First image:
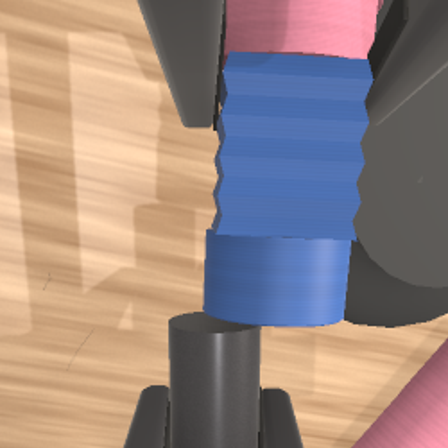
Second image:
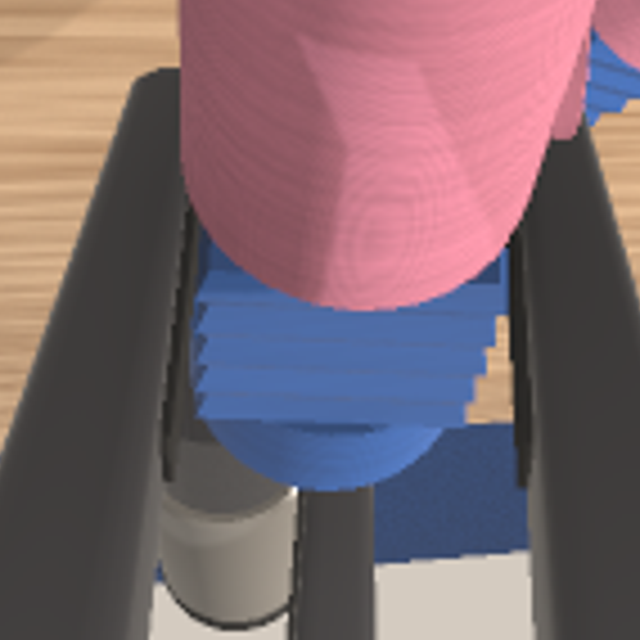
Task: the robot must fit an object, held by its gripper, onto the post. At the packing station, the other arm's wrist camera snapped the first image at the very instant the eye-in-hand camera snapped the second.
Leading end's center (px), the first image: [272, 314]
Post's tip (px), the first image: [214, 321]
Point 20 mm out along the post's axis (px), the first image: [215, 211]
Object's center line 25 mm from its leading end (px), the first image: [282, 173]
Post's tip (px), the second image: [214, 357]
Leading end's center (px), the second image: [326, 361]
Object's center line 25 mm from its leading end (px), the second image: [343, 248]
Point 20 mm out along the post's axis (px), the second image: [205, 280]
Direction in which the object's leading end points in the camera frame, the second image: [-0.11, 0.47, 0.87]
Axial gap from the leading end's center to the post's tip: 1.5 mm
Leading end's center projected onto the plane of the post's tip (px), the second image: [325, 366]
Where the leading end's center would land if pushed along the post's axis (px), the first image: [272, 321]
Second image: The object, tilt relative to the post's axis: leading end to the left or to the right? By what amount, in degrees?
3 degrees left
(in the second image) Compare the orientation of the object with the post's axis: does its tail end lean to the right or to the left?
Right
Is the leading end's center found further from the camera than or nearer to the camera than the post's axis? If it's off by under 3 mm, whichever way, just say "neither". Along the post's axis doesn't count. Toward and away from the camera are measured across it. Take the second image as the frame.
neither
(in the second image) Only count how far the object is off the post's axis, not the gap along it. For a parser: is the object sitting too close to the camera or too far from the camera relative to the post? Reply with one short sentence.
It is too close to the camera.
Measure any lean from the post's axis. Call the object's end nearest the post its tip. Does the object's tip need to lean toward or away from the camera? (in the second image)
It needs to lean away from the camera.
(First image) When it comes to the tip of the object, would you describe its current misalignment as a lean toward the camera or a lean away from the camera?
Toward
